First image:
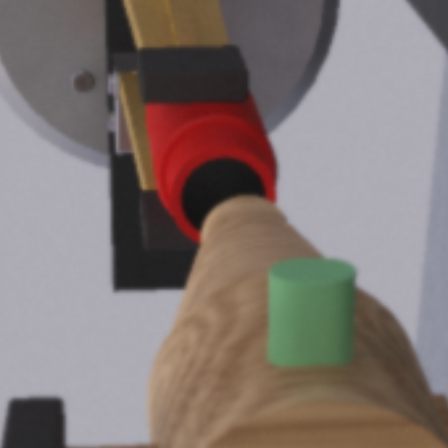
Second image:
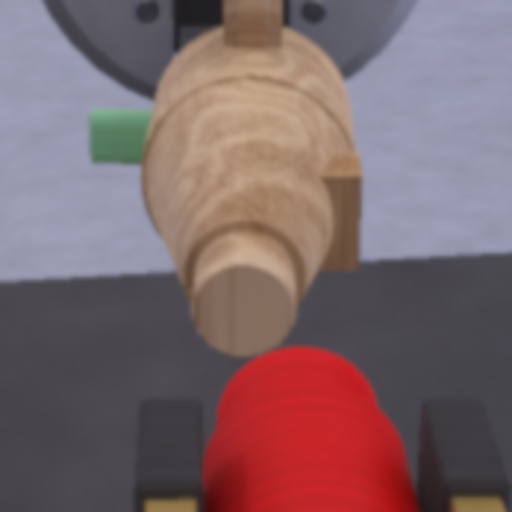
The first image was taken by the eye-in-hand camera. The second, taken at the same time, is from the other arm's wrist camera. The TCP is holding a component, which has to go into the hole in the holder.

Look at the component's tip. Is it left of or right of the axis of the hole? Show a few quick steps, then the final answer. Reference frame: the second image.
Tip at [243, 310], hole at [297, 420]
Gap along the axis ≈ 26.5 mm
Pushed straight in, it lands at [251, 424]
Its miss has a component of 46.6 px left
Scale that way ≈ 10.93 px/mm
Offset = 46.6 / 10.93 = 4.3 mm
Final answer: left
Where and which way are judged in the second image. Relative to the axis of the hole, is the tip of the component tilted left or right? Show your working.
Tip at [243, 310]
50 mm back along its center line: [250, 157]
If it were straight, that would be at [233, 160]
The difference has a component of 17.8 px right
At about 7.66 px/mm, that's 17.8 / 7.66 = 2.3 mm
Its back end leans asin(2.3 / 50) = 3° that way, so its tip points left
Final answer: left
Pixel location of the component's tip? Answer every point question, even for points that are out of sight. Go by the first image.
[245, 235]
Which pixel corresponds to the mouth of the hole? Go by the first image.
[223, 198]
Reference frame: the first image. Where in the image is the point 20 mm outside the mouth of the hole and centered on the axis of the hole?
[237, 249]
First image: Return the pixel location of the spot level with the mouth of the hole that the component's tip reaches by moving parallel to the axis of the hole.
[226, 168]
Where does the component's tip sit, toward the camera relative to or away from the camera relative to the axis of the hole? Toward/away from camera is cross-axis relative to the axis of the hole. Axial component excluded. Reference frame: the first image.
toward
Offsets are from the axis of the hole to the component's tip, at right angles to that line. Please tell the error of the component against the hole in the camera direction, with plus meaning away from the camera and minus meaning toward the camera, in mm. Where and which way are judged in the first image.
-4.0 mm
